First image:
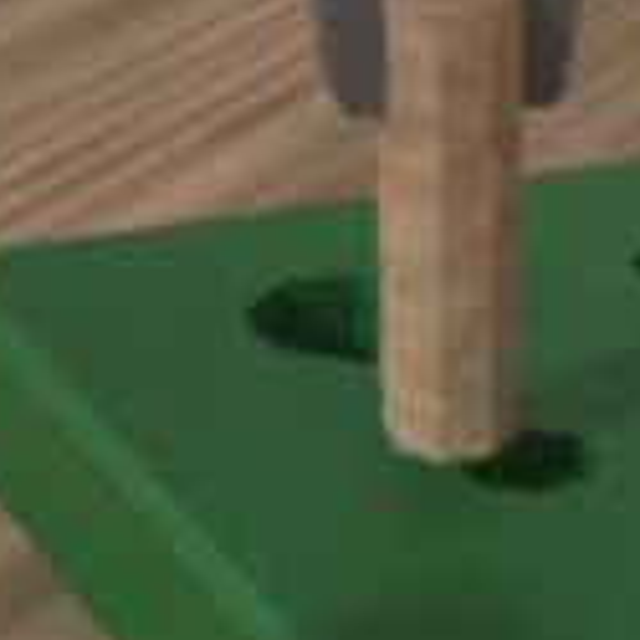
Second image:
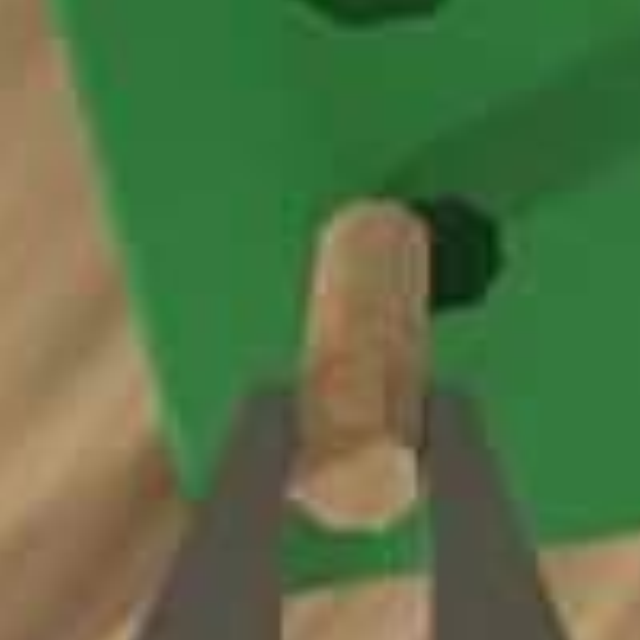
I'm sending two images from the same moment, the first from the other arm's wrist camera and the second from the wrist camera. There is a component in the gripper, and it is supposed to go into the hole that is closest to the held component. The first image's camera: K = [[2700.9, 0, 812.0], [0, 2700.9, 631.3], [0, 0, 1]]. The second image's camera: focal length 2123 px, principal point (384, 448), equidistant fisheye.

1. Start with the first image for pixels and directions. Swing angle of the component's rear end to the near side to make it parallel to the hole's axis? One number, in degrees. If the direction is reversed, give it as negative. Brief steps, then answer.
If it were straight, the component would be seen about 65° from end-on
It's seen about 58° from end-on
Its rear end leans 65 - 58 = 7° to the near side, so its tip points to the far side
So: -7
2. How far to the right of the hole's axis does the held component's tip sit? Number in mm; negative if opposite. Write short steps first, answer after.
Tip at (450, 430), hole at (529, 459)
Gap along the axis ≈ 2.5 mm
Pushed straight in, it lands at (450, 458)
Its miss has a component of 79.3 px left
Scale that way ≈ 12.42 px/mm
Offset = 79.3 / 12.42 = 6.4 mm
So: -6.4
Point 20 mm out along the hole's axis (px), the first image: (534, 227)
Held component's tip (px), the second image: (376, 247)
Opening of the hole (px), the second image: (441, 255)
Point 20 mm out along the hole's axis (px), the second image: (447, 341)
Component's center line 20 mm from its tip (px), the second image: (366, 358)
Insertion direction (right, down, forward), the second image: [0.00, -0.45, 0.89]
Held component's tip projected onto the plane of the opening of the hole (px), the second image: (376, 238)
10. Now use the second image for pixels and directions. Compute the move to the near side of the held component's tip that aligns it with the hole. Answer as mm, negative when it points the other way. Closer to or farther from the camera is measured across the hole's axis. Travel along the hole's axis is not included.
-1.9
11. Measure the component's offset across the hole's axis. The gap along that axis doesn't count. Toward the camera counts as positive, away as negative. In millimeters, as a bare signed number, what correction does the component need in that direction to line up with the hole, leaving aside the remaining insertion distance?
-1.9
